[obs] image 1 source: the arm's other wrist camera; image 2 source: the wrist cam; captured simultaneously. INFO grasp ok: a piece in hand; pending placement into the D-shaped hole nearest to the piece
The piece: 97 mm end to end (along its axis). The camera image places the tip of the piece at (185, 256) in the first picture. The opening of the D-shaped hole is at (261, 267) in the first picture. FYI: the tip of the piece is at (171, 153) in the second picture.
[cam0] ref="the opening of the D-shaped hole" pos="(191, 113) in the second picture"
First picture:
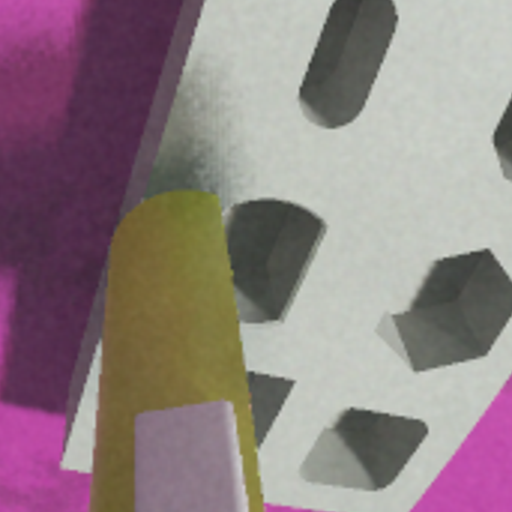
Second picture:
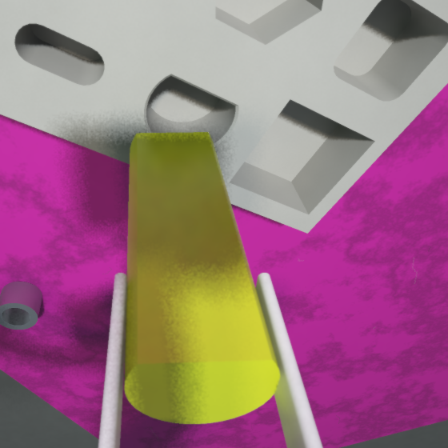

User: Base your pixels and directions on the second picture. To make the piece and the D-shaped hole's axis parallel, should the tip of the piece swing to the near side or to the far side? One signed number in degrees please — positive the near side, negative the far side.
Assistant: 0
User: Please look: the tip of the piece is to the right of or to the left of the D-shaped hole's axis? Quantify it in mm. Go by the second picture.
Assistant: Left, 10.7 mm
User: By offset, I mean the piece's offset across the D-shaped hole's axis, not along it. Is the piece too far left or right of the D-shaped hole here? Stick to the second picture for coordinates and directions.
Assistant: left
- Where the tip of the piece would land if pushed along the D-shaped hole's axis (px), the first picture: (185, 253)
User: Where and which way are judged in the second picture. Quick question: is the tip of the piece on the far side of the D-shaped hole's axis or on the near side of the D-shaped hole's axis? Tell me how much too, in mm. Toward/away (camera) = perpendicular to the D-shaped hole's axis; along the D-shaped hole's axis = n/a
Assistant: Far side, 15.5 mm
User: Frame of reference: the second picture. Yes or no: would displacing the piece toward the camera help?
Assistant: Yes
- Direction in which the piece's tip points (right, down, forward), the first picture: [0.02, -0.57, 0.82]
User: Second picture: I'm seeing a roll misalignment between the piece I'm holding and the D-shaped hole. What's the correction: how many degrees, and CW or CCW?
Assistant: 26° CW
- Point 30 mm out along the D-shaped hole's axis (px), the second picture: (201, 154)
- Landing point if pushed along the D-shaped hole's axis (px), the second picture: (171, 151)
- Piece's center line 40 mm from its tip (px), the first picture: (192, 371)
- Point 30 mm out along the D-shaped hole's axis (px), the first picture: (279, 348)
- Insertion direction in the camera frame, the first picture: [0.01, -0.58, 0.82]
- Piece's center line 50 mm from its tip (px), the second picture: (182, 238)
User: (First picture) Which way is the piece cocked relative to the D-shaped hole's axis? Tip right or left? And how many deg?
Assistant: 0 degrees
